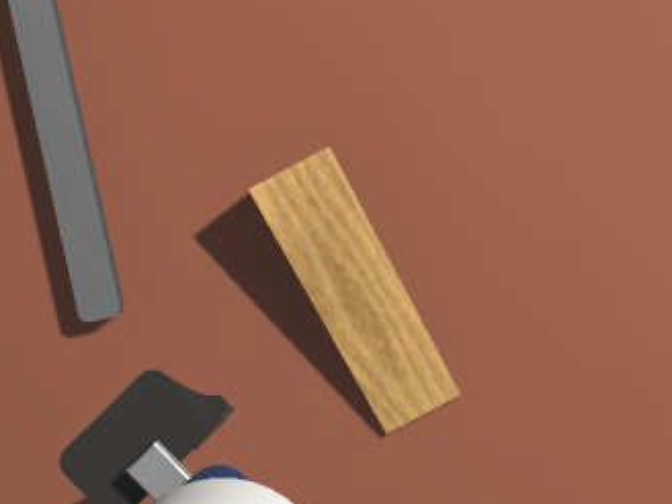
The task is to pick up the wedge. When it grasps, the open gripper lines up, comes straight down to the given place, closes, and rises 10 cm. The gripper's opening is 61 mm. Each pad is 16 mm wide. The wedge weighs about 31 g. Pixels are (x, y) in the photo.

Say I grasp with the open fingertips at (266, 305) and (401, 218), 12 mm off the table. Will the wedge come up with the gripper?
Yes.
